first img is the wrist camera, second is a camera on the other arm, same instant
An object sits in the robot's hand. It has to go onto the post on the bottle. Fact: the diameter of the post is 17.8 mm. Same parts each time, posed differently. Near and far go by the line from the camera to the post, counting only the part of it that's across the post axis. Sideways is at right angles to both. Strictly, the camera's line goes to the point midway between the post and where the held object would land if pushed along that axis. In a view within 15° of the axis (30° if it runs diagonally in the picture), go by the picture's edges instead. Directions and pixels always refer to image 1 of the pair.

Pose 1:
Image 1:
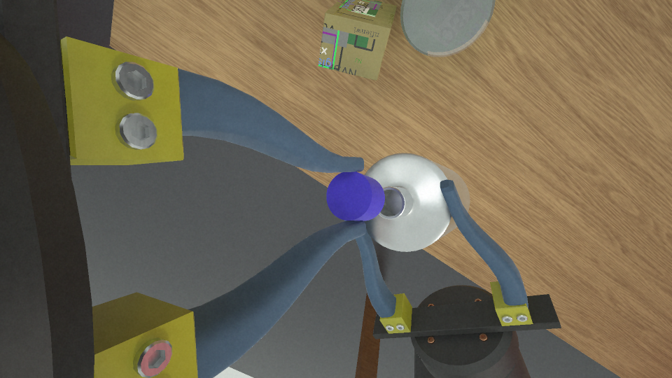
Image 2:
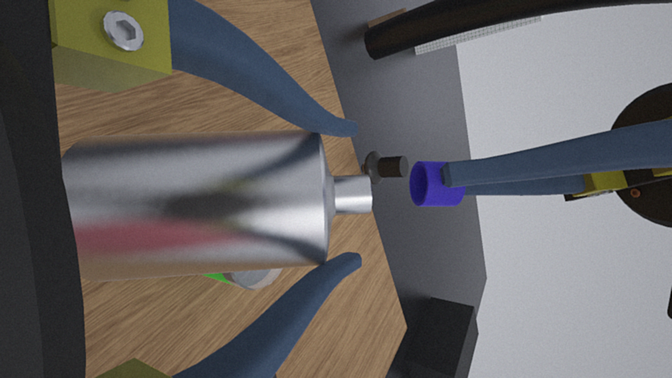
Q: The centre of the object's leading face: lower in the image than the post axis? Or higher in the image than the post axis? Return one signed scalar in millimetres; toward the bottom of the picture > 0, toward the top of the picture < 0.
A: -2.9
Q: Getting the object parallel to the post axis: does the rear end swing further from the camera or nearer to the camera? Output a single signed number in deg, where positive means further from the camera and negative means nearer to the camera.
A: 3
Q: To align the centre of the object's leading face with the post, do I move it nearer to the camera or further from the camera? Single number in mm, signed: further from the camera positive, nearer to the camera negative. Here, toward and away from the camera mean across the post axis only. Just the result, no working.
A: -4.0
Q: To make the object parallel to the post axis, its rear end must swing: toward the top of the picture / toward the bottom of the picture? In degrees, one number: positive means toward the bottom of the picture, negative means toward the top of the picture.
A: 5
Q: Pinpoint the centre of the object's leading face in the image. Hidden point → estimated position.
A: [363, 198]
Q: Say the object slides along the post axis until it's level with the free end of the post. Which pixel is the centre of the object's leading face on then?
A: [381, 198]

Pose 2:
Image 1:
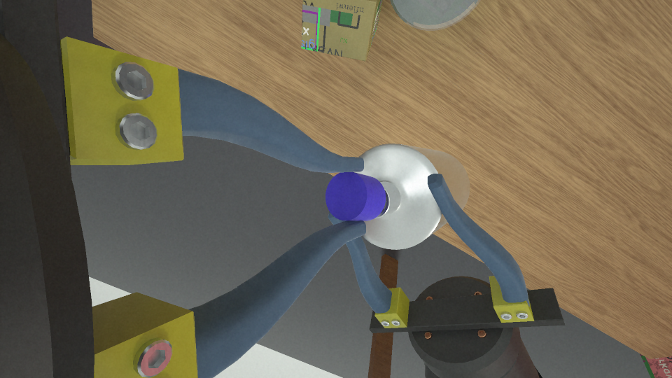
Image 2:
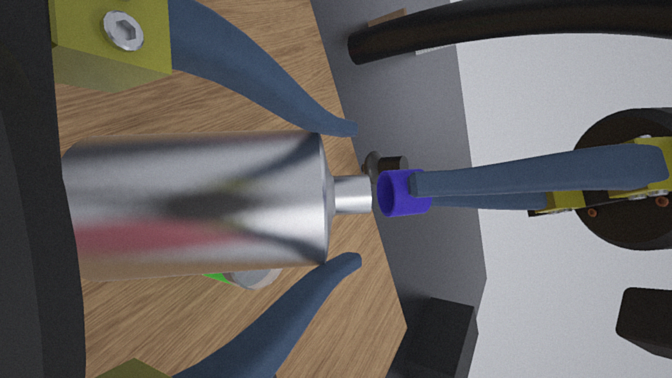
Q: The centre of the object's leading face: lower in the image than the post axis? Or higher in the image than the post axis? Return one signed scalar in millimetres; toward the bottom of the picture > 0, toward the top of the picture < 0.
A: -2.0
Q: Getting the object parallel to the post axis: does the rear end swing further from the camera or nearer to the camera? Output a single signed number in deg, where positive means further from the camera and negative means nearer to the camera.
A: -2
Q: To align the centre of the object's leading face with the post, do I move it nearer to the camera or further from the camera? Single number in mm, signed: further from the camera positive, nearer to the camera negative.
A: 0.6
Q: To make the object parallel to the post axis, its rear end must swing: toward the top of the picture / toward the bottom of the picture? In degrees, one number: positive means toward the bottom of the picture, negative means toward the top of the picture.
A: 9
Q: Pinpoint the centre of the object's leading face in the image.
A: [365, 198]
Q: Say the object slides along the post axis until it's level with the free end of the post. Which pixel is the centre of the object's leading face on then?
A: [372, 196]

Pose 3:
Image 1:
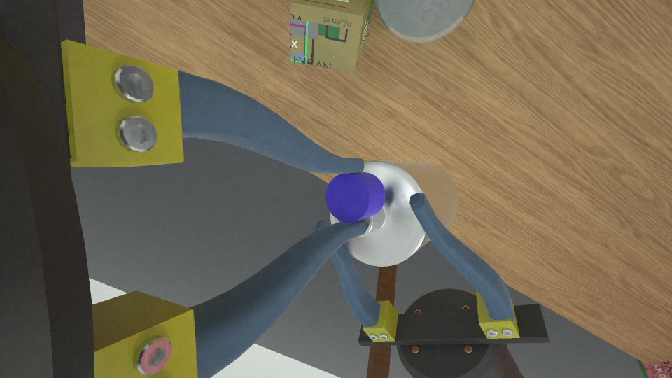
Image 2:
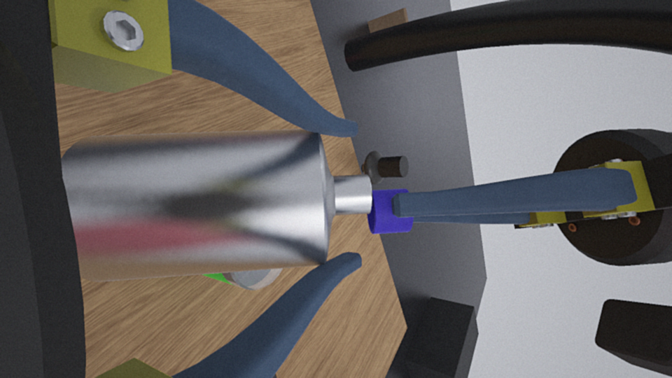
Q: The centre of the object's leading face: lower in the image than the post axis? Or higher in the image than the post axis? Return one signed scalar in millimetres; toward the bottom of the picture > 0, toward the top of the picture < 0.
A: -10.8
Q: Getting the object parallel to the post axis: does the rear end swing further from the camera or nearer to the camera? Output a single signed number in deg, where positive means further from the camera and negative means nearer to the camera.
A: 0
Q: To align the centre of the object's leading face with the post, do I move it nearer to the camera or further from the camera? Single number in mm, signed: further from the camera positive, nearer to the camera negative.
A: 9.6
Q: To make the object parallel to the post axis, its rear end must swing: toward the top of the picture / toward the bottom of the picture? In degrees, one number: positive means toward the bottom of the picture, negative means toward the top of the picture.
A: 0
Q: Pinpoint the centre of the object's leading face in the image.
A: [364, 194]
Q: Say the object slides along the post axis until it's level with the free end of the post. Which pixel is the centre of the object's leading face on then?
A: [367, 194]

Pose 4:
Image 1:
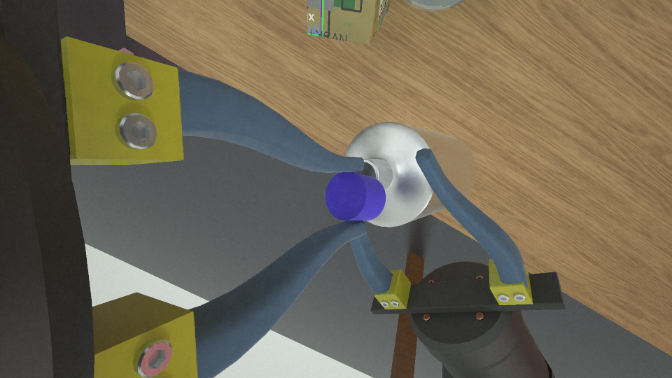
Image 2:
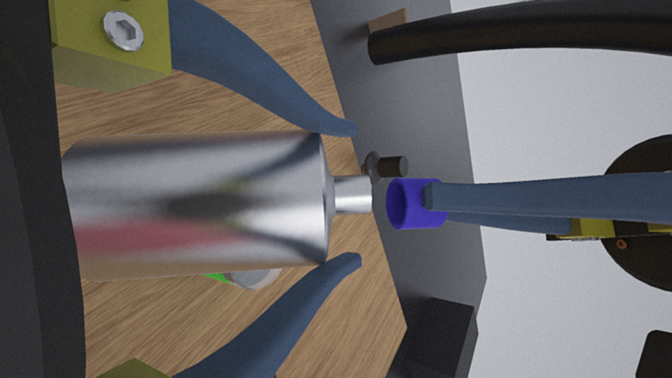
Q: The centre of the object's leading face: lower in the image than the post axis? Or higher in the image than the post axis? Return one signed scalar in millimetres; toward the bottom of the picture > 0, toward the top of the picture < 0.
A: 11.0
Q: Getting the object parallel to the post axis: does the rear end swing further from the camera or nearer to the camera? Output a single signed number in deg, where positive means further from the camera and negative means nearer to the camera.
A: 2
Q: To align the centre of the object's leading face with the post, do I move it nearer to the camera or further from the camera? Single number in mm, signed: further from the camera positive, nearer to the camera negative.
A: 5.7
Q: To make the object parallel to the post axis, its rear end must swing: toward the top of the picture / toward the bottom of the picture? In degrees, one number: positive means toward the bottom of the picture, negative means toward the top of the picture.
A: 9
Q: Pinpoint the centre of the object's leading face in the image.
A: [365, 198]
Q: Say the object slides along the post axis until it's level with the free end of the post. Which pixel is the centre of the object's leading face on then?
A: [375, 196]

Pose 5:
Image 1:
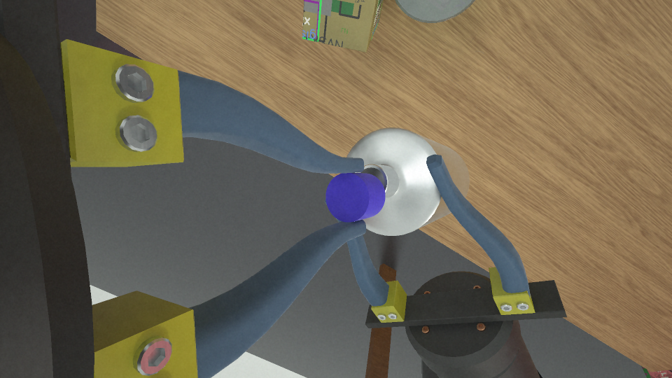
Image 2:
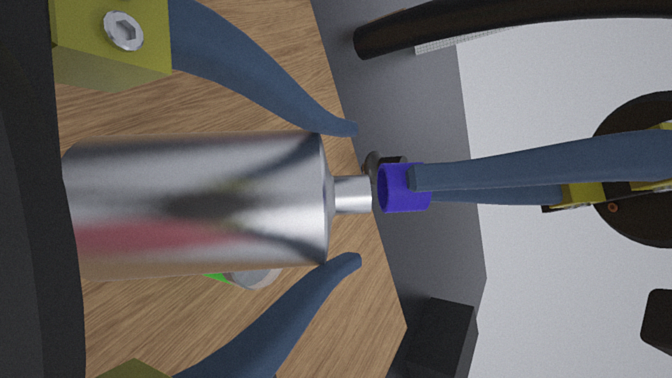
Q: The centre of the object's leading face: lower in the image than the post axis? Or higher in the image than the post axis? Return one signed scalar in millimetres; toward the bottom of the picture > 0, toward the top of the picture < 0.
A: 6.2
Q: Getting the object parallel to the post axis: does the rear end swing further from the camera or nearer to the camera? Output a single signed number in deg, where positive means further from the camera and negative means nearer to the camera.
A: 0
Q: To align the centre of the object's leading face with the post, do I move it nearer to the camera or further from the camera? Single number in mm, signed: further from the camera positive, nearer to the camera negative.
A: -1.2
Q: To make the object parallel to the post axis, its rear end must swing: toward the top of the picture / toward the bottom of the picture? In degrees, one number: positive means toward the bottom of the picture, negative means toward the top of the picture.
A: 0
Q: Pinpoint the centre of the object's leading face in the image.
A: [364, 195]
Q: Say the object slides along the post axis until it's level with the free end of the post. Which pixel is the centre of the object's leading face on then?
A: [369, 195]

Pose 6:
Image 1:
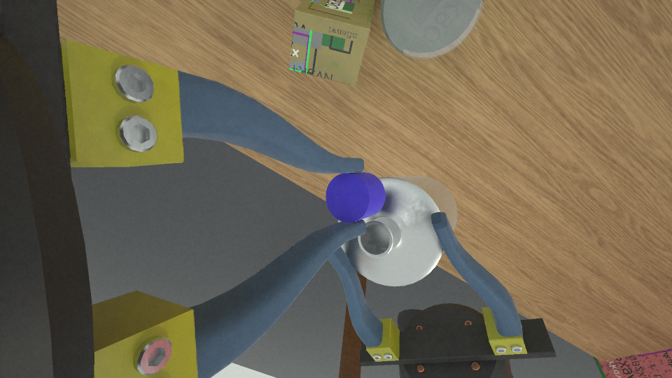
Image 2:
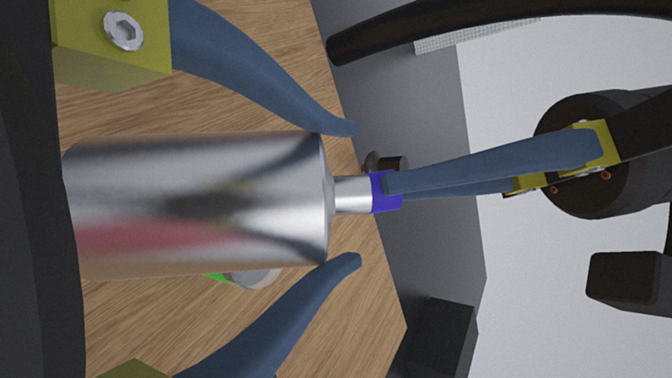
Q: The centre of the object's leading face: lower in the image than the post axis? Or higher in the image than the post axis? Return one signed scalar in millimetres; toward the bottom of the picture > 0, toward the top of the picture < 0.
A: -21.5
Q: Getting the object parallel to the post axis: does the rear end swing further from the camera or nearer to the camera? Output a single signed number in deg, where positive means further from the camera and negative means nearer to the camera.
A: -6
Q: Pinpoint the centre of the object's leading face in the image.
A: [364, 194]
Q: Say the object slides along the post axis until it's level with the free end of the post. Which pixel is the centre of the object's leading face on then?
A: [365, 194]
